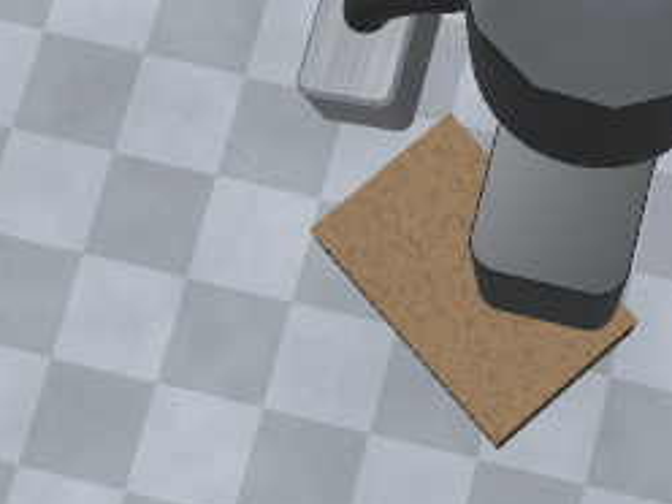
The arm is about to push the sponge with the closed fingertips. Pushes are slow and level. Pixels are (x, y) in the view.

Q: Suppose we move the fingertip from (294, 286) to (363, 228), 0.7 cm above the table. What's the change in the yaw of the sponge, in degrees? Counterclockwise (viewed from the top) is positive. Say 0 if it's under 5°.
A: -18
